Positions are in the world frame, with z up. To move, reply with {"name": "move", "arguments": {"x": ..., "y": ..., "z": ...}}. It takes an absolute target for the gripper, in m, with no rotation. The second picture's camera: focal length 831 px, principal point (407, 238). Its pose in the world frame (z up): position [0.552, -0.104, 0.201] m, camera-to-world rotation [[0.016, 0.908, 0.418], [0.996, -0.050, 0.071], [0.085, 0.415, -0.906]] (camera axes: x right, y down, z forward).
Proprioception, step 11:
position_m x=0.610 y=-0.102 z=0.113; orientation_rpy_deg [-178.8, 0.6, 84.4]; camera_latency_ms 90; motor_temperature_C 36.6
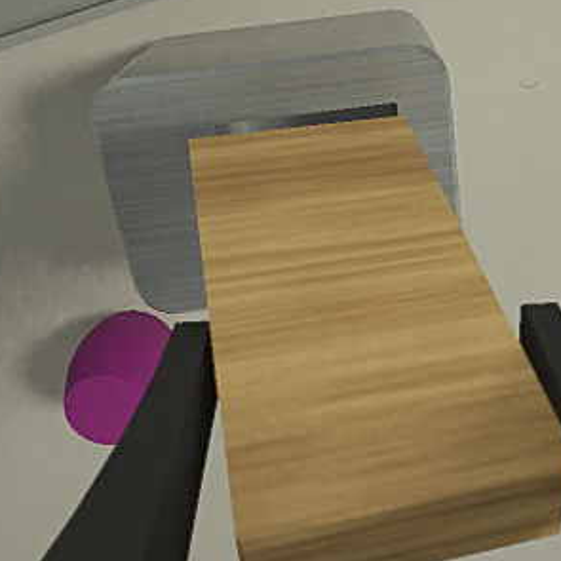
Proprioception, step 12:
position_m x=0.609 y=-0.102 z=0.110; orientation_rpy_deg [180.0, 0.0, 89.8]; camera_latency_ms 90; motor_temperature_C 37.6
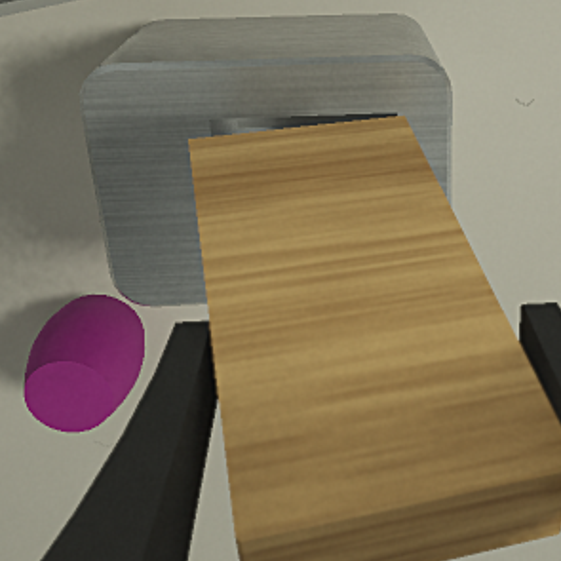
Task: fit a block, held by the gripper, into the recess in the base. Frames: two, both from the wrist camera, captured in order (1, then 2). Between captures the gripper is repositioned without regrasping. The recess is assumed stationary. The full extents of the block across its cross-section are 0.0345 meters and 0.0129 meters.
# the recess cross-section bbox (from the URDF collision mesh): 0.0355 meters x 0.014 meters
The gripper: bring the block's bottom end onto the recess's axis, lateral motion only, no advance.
{"name": "move", "arguments": {"x": 0.616, "y": -0.102, "z": 0.110}}
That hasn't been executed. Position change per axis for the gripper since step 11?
x=-0.001 y=0.000 z=-0.003
